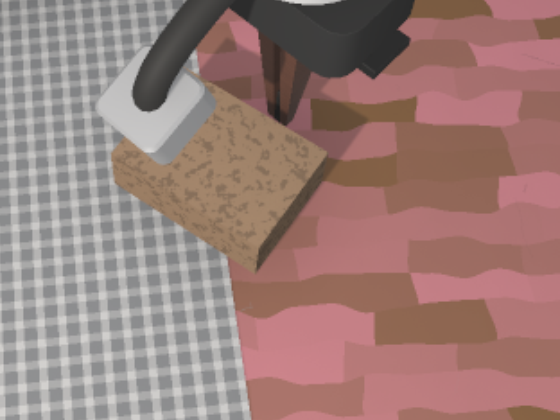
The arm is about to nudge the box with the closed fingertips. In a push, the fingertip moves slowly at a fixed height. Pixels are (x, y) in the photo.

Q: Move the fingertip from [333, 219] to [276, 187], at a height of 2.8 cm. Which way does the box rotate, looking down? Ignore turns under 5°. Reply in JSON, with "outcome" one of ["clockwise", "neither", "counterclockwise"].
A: {"outcome": "neither"}
